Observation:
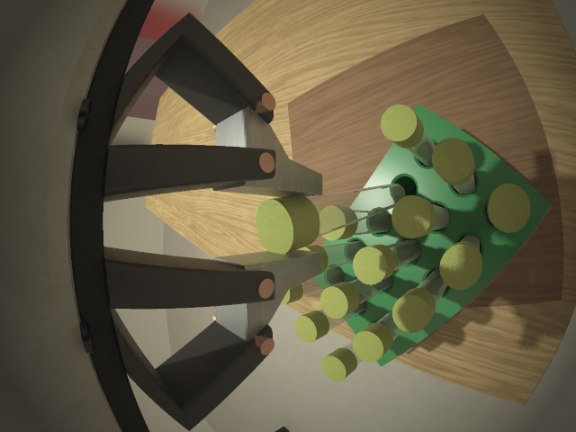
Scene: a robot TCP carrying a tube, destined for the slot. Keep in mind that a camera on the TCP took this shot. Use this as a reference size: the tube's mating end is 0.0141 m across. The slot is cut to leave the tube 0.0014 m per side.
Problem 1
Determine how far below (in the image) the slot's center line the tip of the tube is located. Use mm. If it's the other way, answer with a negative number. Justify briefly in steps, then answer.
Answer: Tip at (395, 194), slot at (403, 188)
Gap along the axis ≈ 5.3 mm
Pushed straight in, it lands at (398, 195)
Its miss has a component of 7.6 px down in the image
Scale that way ≈ 1.54 px/mm
Offset = 7.6 / 1.54 = 4.9 mm
=> 4.9

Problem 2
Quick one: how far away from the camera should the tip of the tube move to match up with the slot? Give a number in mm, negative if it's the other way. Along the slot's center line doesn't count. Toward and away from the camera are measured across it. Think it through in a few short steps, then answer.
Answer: Tip at (395, 194), slot at (403, 188)
Gap along the axis ≈ 5.3 mm
Pushed straight in, it lands at (398, 195)
Its miss has a component of 3.5 px farther from the camera
Scale that way ≈ 1.42 px/mm
Offset = 3.5 / 1.42 = 2.5 mm
=> -2.5
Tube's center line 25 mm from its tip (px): (380, 198)
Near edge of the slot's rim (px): (415, 192)
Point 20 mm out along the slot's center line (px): (392, 185)
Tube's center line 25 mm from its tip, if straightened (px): (379, 190)
